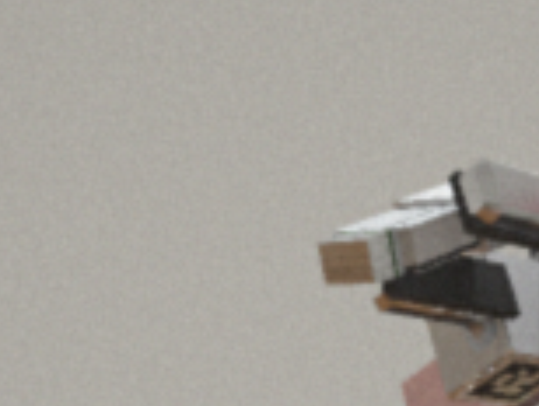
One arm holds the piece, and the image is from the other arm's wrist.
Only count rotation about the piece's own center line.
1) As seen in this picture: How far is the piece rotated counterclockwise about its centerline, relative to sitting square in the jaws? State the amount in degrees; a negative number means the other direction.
-30
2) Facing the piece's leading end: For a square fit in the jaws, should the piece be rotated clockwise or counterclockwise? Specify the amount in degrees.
counterclockwise, 30°
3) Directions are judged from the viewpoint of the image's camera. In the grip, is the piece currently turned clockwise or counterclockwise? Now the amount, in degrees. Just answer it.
clockwise, 30°
